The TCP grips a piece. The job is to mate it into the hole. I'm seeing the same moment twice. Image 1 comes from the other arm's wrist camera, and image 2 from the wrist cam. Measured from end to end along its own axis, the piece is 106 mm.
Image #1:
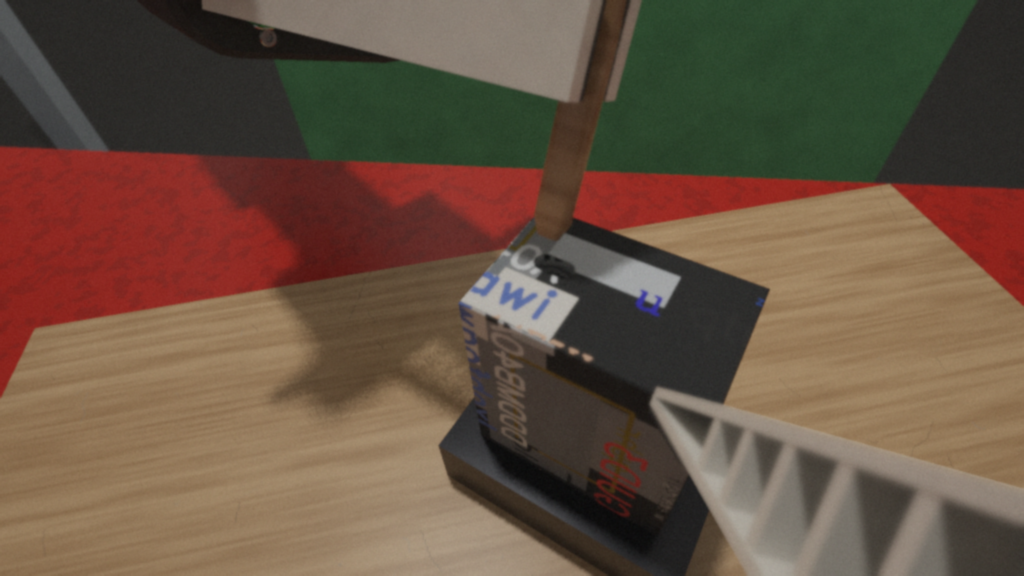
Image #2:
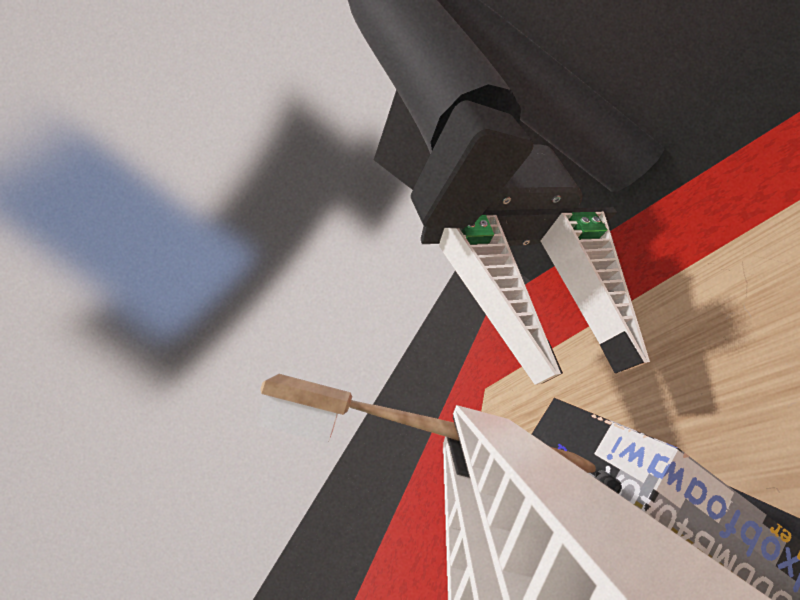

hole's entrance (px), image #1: (554, 266)
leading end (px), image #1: (548, 236)
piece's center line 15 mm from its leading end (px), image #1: (563, 170)
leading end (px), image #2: (589, 465)
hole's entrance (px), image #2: (607, 482)
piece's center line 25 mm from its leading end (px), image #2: (517, 447)
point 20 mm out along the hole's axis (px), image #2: (560, 447)
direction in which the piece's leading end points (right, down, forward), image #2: [0.96, 0.27, 0.06]
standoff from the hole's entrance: 9.4 mm
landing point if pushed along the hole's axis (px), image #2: (611, 482)
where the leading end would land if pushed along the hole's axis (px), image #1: (547, 266)

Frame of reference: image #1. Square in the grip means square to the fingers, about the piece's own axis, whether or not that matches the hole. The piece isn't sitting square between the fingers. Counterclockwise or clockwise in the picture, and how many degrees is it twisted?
Counterclockwise, 16°

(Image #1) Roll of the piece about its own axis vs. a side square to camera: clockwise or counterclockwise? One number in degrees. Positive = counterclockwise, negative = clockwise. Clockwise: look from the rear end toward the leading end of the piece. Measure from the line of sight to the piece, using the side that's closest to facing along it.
-22

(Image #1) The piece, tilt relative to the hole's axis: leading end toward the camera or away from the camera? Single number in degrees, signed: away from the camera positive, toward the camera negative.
-18

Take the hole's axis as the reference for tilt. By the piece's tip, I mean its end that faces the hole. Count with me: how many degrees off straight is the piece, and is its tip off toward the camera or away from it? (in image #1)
18 degrees, toward the camera.

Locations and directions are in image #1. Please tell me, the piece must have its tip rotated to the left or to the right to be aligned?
To the right.

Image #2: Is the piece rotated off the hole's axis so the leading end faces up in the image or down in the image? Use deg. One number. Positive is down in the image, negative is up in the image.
-21
